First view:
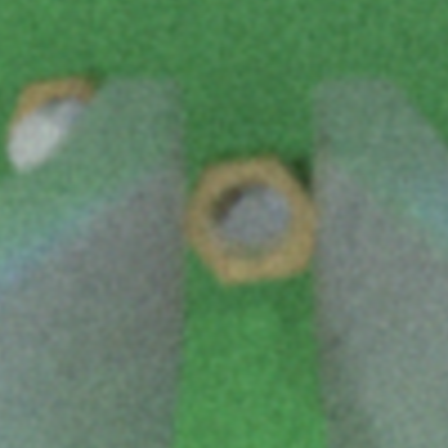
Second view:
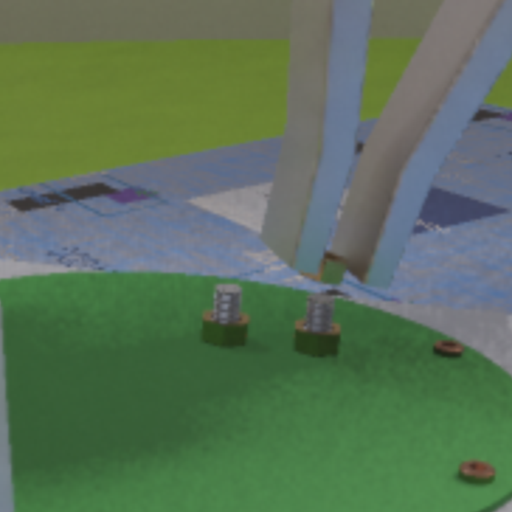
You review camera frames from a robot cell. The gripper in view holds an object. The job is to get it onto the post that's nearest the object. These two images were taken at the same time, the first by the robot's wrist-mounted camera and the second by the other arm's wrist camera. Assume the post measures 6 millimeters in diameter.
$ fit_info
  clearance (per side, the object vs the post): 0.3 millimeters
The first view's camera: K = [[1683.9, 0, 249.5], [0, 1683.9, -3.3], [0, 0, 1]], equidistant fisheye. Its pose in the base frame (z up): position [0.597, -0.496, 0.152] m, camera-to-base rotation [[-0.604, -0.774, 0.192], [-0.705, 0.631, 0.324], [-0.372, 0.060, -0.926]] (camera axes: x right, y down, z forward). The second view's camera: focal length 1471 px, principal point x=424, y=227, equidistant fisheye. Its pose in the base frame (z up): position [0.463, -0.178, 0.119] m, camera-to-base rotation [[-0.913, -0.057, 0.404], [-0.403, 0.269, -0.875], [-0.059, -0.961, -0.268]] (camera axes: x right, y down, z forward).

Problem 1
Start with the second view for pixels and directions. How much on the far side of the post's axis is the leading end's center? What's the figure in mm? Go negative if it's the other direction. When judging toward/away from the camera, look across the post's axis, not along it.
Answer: +4.0

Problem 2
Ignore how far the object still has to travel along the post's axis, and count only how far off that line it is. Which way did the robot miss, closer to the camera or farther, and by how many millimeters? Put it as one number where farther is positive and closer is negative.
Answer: +4.0 mm

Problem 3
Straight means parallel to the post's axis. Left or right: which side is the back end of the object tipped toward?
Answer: Right

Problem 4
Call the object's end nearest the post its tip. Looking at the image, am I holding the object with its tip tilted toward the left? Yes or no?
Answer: Yes
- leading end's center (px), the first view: x=249, y=204
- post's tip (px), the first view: x=249, y=241
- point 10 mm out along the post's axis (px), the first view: x=223, y=276
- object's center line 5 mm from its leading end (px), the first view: x=249, y=221
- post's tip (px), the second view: x=321, y=297
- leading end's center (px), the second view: x=319, y=277
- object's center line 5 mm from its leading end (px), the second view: x=326, y=255
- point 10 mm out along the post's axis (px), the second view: x=326, y=252
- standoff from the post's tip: 3.1 mm
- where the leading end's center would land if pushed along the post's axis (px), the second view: x=317, y=291
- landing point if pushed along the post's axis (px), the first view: x=257, y=195

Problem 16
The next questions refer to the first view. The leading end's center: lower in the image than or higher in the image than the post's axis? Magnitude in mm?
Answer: higher, 4.1 mm

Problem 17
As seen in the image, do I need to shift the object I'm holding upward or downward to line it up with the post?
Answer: downward
